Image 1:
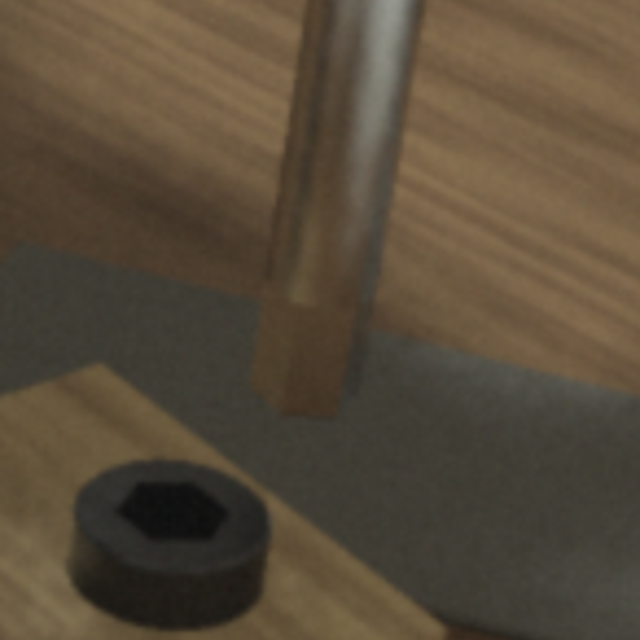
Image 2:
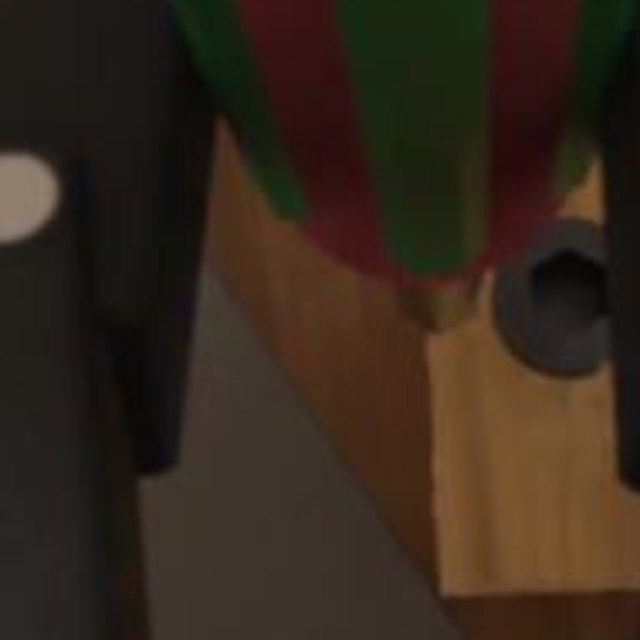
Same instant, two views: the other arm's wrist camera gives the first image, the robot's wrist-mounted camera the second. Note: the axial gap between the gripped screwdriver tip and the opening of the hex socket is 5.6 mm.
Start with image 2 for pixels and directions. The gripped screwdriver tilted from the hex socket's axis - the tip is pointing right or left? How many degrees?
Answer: right, 1 degree
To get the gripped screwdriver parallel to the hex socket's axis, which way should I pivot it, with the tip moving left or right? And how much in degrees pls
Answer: left, 1 degree
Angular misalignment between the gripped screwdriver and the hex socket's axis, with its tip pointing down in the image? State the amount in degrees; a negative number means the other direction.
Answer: 0
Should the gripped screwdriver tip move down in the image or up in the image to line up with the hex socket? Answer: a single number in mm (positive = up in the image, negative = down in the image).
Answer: 1.4
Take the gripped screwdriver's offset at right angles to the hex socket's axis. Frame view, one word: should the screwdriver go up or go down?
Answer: up
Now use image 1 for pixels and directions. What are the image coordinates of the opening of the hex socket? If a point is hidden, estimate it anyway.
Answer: [173, 511]
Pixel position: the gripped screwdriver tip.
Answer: [303, 395]
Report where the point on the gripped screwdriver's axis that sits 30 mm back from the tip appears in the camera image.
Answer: [360, 36]
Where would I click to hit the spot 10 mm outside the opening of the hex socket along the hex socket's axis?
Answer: [186, 397]
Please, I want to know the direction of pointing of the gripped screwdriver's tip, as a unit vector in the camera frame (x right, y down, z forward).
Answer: [-0.11, 0.81, 0.57]
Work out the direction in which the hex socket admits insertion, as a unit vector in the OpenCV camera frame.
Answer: [-0.09, 0.81, 0.58]
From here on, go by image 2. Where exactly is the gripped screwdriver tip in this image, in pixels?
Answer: [439, 293]
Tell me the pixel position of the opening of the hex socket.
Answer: [569, 290]
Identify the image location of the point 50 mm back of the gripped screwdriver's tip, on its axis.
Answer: [422, 124]
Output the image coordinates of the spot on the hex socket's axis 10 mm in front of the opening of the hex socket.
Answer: [577, 265]
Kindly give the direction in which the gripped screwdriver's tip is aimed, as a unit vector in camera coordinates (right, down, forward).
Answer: [0.05, 0.42, 0.91]
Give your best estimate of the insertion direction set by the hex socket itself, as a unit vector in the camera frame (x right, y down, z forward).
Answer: [0.03, 0.42, 0.91]
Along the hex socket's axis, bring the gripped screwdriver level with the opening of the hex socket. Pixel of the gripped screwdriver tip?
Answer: [439, 306]
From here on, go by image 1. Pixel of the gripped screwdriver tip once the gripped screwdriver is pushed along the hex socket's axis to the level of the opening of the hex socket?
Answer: [294, 457]
